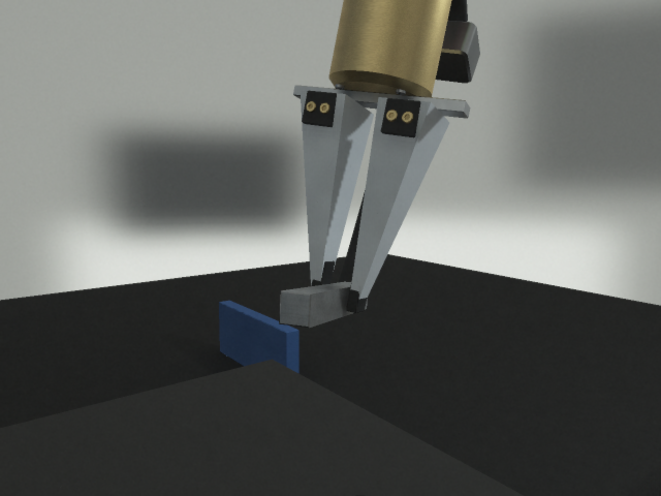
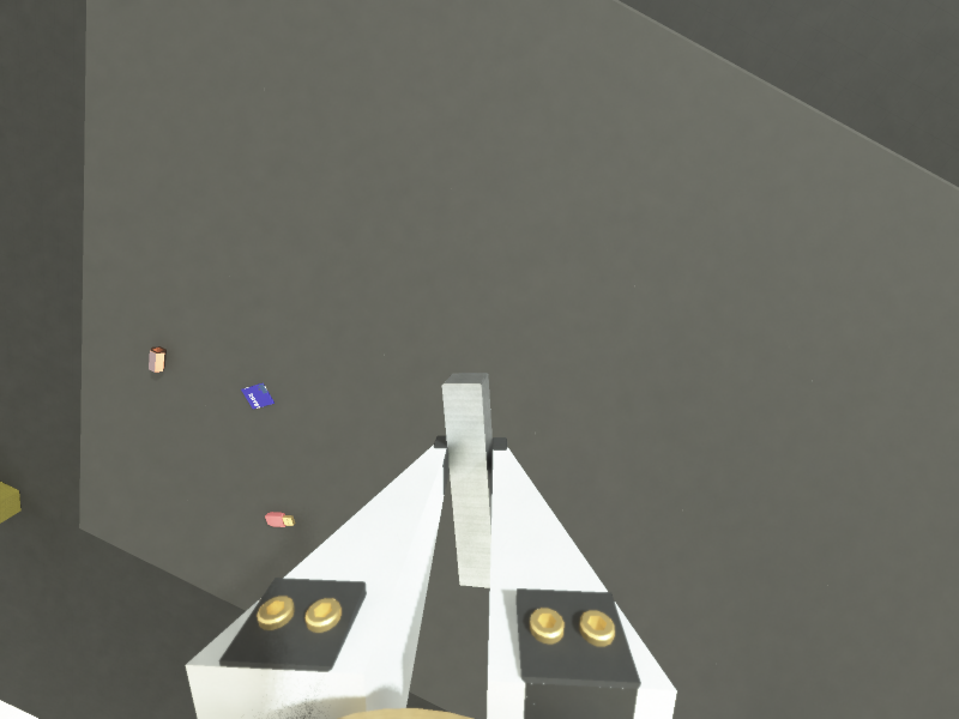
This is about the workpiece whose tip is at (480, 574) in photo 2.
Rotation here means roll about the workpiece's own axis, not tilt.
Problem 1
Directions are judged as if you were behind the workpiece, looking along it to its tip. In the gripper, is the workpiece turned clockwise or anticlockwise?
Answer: Clockwise
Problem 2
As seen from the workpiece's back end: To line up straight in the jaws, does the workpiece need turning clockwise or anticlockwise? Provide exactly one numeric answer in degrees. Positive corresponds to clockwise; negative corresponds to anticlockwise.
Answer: -9
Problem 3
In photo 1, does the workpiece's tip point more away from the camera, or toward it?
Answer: Toward
